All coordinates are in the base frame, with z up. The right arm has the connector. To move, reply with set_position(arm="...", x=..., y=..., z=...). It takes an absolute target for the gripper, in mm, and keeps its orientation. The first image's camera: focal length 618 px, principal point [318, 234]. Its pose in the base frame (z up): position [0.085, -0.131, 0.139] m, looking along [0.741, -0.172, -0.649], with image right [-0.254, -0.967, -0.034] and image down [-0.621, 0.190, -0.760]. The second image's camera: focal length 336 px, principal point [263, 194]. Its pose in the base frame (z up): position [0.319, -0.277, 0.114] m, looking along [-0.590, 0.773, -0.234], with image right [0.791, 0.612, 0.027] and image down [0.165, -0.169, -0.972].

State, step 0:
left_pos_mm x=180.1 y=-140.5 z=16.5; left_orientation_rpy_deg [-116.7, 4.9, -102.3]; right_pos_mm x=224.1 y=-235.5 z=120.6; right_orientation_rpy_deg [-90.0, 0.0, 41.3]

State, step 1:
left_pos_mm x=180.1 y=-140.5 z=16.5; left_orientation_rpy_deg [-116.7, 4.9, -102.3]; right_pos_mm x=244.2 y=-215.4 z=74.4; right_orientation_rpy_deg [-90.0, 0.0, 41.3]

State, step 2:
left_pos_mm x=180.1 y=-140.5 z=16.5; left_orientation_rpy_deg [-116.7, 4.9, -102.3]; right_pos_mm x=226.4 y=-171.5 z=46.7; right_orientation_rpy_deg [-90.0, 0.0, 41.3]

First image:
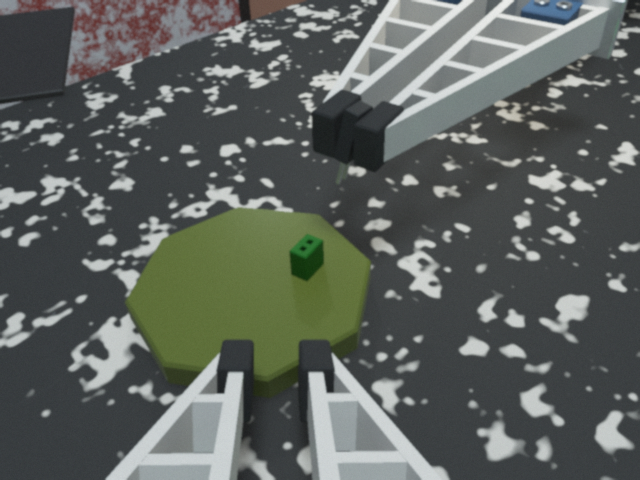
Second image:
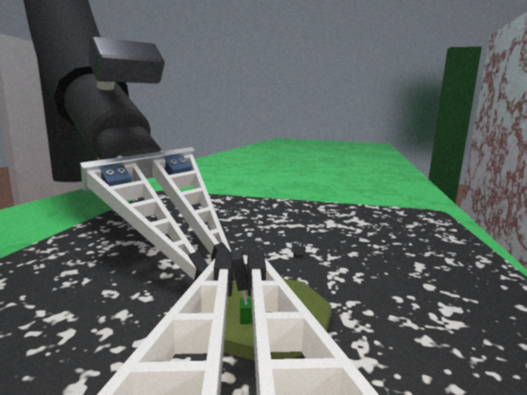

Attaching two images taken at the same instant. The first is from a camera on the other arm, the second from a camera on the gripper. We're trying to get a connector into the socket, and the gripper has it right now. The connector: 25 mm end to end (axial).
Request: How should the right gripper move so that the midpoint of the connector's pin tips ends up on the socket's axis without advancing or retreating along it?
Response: set_position(arm="right", x=214.2, y=-157.2, z=46.7)

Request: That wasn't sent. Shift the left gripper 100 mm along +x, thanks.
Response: set_position(arm="left", x=280.1, y=-140.5, z=16.5)
